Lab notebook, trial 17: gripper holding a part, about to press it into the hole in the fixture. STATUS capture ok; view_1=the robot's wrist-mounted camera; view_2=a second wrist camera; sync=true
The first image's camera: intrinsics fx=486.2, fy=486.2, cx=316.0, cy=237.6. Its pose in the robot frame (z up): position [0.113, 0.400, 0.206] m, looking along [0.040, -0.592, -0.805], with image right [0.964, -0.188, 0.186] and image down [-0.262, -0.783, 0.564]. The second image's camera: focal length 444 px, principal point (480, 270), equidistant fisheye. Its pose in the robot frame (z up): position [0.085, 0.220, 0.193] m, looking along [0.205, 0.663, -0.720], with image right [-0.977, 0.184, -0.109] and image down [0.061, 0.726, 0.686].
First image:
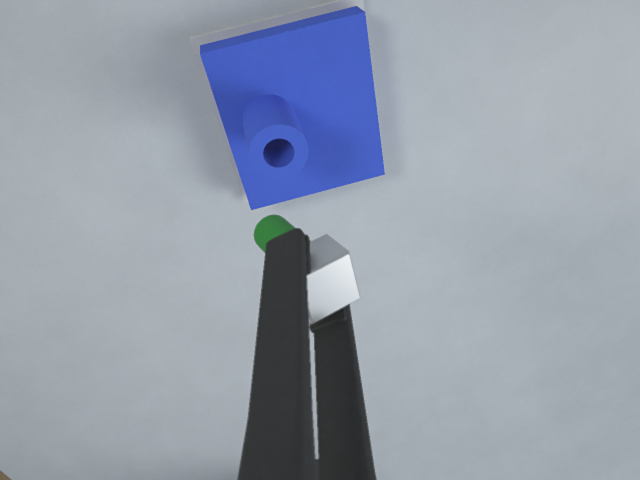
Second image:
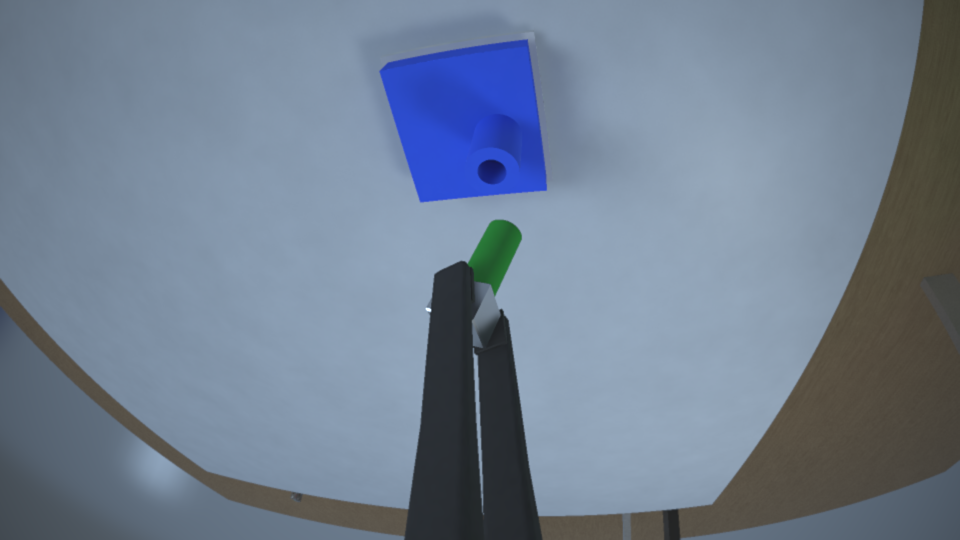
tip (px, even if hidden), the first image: (270, 231)
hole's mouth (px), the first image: (278, 153)
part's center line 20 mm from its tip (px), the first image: (296, 256)
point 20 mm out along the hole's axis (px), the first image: (285, 176)
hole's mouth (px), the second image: (491, 172)
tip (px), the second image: (506, 230)
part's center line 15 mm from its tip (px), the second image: (489, 263)
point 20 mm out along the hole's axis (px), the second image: (487, 198)
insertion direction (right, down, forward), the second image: [0.11, -0.69, 0.72]
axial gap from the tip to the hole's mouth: 46.5 mm
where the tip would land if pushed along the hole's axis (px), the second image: (512, 162)
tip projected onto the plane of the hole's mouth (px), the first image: (257, 167)
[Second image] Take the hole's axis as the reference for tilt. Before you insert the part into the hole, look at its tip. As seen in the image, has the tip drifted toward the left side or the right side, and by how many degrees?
The right side, 15.5 degrees
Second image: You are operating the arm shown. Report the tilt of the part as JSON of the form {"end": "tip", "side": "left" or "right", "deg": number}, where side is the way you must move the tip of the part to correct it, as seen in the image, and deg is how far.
{"end": "tip", "side": "left", "deg": 15.5}
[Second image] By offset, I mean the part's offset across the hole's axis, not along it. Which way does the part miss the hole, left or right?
right
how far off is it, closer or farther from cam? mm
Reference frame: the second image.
closer, 6.1 mm
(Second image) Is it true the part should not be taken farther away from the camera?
No
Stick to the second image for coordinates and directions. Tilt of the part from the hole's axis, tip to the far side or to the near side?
near side
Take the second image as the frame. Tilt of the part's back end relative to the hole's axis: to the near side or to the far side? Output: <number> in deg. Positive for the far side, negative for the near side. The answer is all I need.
11.1
